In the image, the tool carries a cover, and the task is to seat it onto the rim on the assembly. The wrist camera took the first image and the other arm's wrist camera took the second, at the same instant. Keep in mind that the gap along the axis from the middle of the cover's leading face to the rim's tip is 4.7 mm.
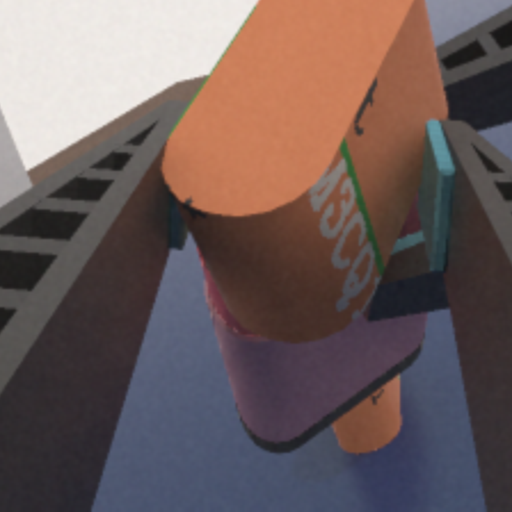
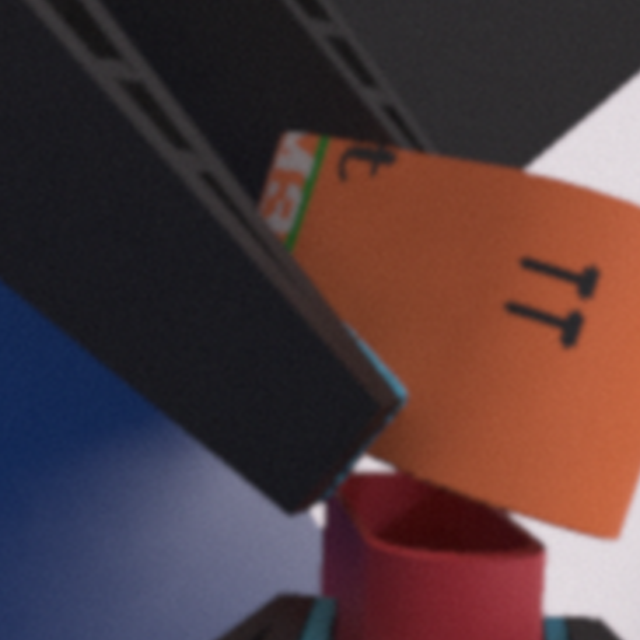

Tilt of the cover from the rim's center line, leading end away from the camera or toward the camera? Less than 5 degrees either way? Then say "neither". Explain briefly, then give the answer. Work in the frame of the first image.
If it were straight, the cover would be seen about 27° from end-on
It's seen about 40° from end-on
Its back end leans 40 - 27 = 13° away from the camera, so its leading end points toward the camera
So: toward
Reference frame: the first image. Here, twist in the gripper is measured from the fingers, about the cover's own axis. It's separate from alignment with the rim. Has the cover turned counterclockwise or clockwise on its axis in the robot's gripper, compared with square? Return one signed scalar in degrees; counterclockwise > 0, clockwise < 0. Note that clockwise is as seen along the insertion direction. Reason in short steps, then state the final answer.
Across its leading end, its midline runs from (274, 174) to (412, 205)
Square in the fingers, that would run from (267, 196) to (416, 182)
So it's rolled about 22° clockwise
So: -22
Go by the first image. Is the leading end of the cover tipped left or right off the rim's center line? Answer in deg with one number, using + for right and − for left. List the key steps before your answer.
Leading end at (340, 189)
20 mm back along its center line: (308, 90)
If it were straight, that would be at (340, 115)
The difference has a component of 32.0 px left
At about 7.92 px/mm, that's 32.0 / 7.92 = 4.0 mm
Its back end leans asin(4.0 / 20) = 12° that way, so its leading end points right
So: +12
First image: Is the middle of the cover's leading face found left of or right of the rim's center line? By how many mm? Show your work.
Leading end at (340, 189), rim at (327, 188)
Gap along the axis ≈ 4.7 mm
Pushed straight on, it lands at (340, 204)
Its miss has a component of 12.7 px right
Scale that way ≈ 6.91 px/mm
Offset = 12.7 / 6.91 = 1.8 mm
So: 1.8 mm right
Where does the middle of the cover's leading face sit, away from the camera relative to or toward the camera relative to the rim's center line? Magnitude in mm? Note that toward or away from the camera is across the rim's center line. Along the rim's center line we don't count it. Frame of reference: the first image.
2.6 mm toward
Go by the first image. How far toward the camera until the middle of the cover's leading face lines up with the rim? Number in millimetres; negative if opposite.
-2.6
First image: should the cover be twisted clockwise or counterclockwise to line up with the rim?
clockwise
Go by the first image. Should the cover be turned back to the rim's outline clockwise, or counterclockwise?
clockwise
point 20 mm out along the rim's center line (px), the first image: (326, 117)
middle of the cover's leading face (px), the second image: (393, 457)
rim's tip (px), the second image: (424, 508)
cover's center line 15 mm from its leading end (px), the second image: (446, 301)
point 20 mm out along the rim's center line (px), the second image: (436, 291)
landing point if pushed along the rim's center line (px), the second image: (390, 507)
